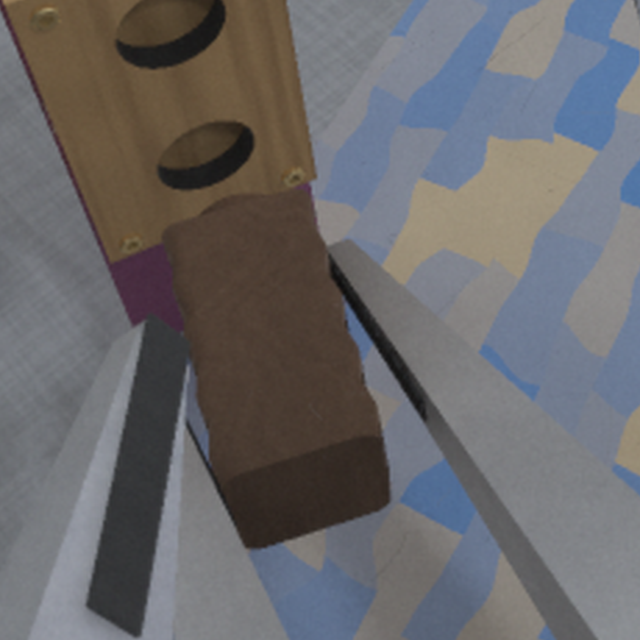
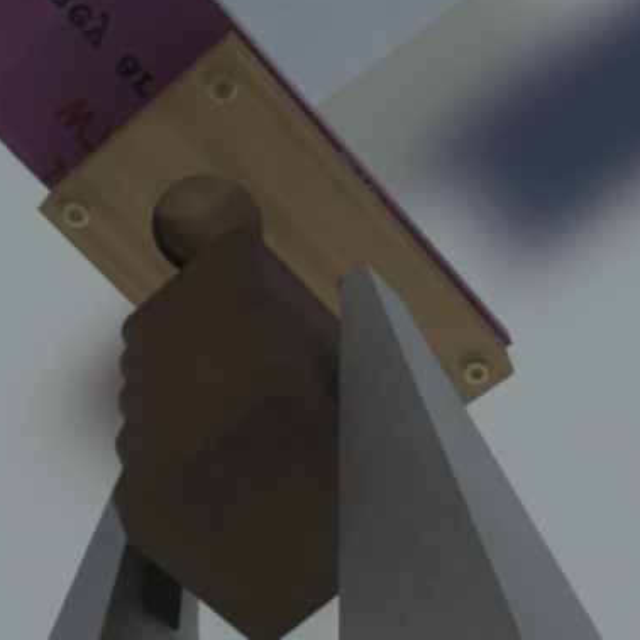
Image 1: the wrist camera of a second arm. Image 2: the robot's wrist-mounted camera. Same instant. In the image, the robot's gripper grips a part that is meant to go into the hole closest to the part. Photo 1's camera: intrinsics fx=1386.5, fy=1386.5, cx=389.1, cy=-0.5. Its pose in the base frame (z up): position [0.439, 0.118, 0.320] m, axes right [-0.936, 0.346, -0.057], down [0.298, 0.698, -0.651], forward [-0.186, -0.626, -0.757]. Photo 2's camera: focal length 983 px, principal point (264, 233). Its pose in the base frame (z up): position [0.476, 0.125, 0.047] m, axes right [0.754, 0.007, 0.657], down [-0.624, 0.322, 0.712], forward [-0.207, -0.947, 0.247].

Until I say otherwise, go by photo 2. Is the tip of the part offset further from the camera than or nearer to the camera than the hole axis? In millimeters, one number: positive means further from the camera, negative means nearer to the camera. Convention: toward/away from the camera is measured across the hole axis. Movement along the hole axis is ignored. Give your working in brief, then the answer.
Photo 2: tip at (232, 316), hole at (207, 227)
Photo 1: tip at (238, 224), hole at (206, 156)
Let g be the gap along the axis, d the offset away from photo 2's camera, and s the offset to the right in photo 2
s ≈ 7.8 mm
In photo 2 it looks 13.2 mm out along the axis: 0.38 g + 0.92 d - 0.05 s = 13.2
In photo 1 it looks 14.3 mm out along the axis: 0.81 g - 0.3 d - 0.5 s = 14.3
Solving: g = 24.2 mm, d = 4.8 mm
Final answer: 4.8
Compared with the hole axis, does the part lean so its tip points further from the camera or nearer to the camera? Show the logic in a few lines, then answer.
Tip at (232, 316)
50 mm back along its center line: (265, 491)
If it were straight, that would be at (198, 500)
The difference has a component of 20.4 px nearer to the camera
At about 6.88 px/mm, that's 20.4 / 6.88 = 3.0 mm
Its back end leans asin(3.0 / 50) = 3° that way, so its tip points further from the camera
Final answer: Further
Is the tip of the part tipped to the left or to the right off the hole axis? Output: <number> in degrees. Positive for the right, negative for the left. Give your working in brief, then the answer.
Tip at (232, 316)
50 mm back along its center line: (265, 491)
If it were straight, that would be at (198, 500)
The difference has a component of 63.0 px to the right
At about 8.27 px/mm, that's 63.0 / 8.27 = 7.6 mm
Its back end leans asin(7.6 / 50) = 9° that way, so its tip points to the left
Final answer: -9
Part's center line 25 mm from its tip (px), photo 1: (267, 332)
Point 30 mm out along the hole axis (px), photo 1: (259, 271)
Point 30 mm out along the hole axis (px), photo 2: (188, 295)
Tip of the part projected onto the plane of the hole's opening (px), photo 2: (242, 259)
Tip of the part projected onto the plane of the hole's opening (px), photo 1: (196, 131)
